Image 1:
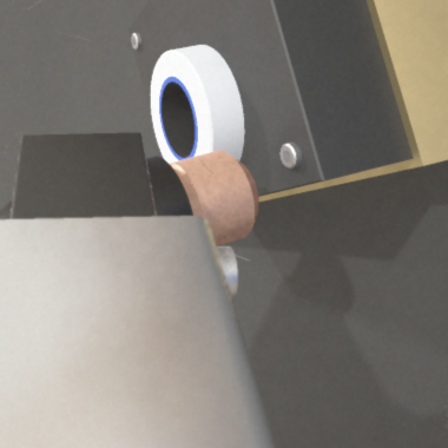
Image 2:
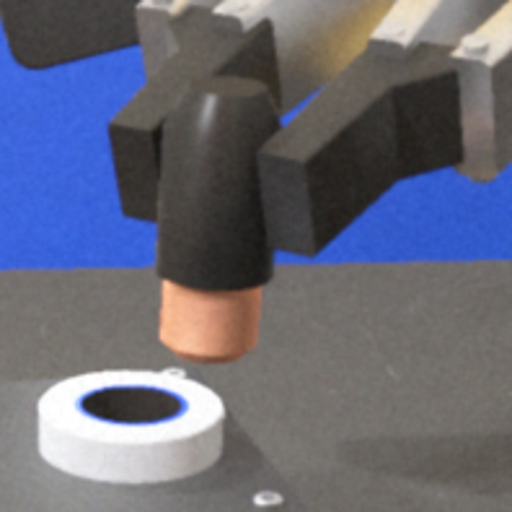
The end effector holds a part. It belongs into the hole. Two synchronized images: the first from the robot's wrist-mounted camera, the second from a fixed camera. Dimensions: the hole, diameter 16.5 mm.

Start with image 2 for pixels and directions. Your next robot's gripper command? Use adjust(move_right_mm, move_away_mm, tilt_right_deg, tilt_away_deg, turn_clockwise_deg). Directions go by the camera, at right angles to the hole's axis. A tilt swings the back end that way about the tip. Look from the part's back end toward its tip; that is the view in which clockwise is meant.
adjust(-12.1, -23.3, -2, -1, 0)
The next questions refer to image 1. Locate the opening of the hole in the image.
(177, 120)
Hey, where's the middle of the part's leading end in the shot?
(240, 191)
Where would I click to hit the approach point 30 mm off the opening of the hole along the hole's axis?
(42, 149)
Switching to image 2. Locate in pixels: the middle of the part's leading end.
(207, 352)
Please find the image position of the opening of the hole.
(131, 404)
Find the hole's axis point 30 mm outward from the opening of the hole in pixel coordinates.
(136, 222)
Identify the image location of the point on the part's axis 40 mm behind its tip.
(225, 116)
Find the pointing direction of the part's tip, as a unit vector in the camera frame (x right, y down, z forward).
[-0.02, 0.90, 0.43]
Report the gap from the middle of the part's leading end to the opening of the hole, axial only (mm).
0.3 mm
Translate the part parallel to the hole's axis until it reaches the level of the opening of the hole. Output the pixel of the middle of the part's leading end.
(207, 354)
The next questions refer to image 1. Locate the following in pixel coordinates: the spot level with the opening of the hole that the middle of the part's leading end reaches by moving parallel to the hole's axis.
(242, 190)
